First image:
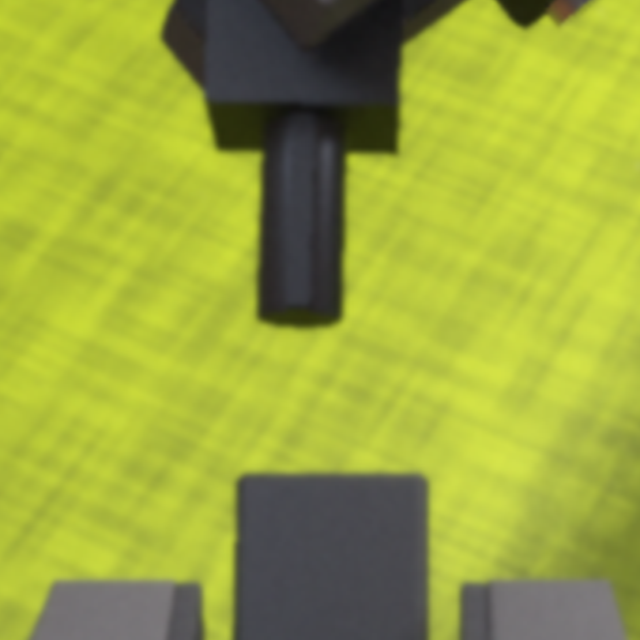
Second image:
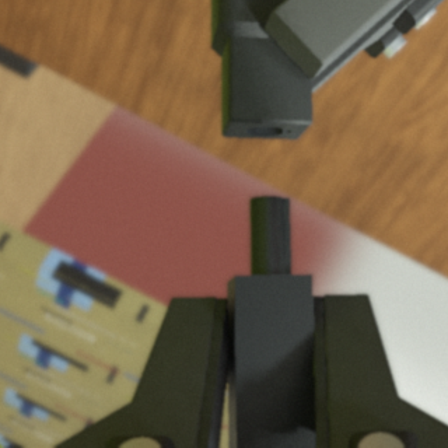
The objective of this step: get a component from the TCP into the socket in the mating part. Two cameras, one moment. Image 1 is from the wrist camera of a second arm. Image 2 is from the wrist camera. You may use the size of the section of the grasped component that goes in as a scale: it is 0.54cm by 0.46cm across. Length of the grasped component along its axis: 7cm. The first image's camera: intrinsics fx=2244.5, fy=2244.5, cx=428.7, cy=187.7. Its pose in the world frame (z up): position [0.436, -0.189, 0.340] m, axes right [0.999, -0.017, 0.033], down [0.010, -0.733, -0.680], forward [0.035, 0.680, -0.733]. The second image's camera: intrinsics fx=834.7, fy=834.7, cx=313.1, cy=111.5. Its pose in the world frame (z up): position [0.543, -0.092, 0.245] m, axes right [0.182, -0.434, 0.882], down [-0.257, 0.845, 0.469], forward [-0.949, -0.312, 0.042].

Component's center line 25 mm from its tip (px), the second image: (270, 397)
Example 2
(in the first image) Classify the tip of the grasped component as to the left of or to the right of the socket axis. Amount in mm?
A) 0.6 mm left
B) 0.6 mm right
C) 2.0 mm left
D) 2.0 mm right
C
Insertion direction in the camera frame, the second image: [-0.02, -0.97, 0.26]
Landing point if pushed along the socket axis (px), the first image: (296, 485)
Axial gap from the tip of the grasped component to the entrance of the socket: 8.6 mm
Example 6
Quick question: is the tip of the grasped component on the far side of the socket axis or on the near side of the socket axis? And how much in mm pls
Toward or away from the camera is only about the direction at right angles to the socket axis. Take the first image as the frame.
Near side, 0.3 mm
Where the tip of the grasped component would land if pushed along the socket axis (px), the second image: (266, 135)
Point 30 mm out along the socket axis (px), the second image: (267, 367)
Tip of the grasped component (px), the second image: (266, 198)
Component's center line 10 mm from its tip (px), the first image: (304, 136)
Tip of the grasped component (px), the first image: (299, 320)
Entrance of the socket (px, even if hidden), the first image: (336, 486)
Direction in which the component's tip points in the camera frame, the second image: [-0.03, -0.96, 0.27]
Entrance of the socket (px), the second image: (265, 131)
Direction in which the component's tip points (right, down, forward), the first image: [-0.01, 0.97, -0.26]
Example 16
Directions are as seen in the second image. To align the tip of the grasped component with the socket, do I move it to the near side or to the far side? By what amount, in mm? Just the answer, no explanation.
Near side, 2.1 mm
